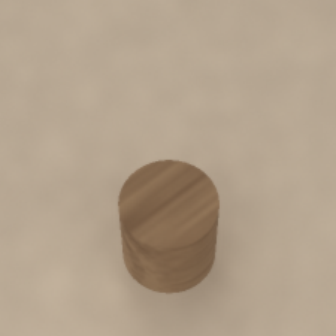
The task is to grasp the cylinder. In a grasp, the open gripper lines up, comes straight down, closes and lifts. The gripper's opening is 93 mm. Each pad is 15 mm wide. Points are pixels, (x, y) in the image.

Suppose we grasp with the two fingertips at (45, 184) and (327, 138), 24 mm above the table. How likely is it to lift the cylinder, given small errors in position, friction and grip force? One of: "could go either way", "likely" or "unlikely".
unlikely
